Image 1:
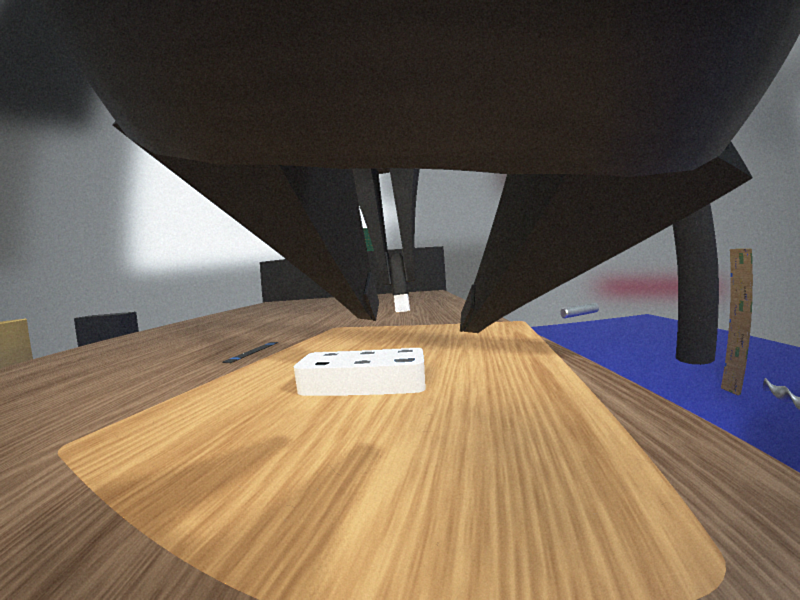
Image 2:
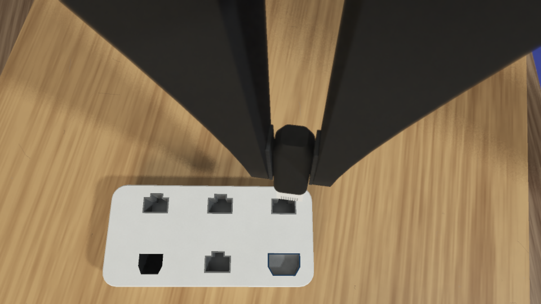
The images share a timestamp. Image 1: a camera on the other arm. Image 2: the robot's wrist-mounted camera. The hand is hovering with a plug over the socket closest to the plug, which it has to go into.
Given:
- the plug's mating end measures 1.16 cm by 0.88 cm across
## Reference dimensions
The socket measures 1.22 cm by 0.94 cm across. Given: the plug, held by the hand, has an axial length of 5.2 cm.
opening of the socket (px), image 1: [405, 351]
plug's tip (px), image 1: [402, 311]
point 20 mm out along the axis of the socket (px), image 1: [403, 329]
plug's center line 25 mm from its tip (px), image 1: [399, 283]
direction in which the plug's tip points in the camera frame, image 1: [0.11, 0.99, -0.11]
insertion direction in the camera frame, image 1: [0.07, 0.99, 0.08]
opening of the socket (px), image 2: [283, 206]
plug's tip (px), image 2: [290, 193]
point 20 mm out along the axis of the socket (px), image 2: [286, 200]
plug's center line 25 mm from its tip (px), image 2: [291, 170]
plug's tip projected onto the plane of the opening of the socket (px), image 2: [284, 204]
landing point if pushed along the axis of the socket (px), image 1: [405, 350]

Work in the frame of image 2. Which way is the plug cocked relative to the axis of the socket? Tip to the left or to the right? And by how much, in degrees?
3° right

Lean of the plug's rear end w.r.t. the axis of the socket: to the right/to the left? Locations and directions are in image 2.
left

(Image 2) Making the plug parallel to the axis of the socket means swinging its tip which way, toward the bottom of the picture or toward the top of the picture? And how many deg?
11° up

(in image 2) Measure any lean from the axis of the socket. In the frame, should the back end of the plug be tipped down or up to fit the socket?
down

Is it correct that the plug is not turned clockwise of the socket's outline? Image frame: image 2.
No

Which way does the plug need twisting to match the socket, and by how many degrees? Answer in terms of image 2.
Counterclockwise, 8°

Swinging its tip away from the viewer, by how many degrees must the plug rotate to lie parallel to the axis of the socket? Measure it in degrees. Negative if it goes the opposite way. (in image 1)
11

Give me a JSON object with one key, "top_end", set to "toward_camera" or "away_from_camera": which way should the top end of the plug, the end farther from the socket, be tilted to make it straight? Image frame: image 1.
{"top_end": "toward_camera"}
